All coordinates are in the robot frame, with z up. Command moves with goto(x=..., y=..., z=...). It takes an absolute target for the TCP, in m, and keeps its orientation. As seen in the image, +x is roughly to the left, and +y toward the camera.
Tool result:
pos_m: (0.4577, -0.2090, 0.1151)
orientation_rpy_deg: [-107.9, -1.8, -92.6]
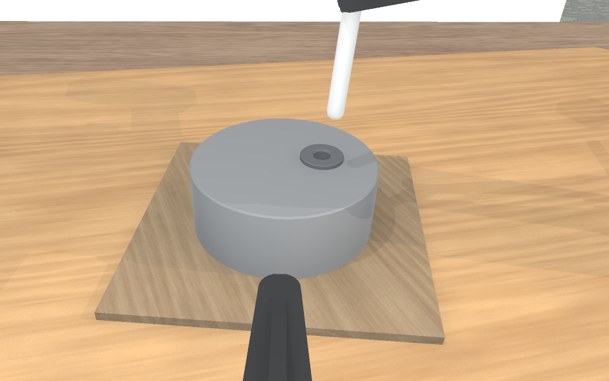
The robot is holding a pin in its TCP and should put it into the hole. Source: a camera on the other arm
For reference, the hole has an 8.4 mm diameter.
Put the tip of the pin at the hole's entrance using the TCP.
goto(x=0.4617, y=-0.2206, z=0.0903)

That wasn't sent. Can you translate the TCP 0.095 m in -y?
goto(x=0.4577, y=-0.3040, z=0.1151)
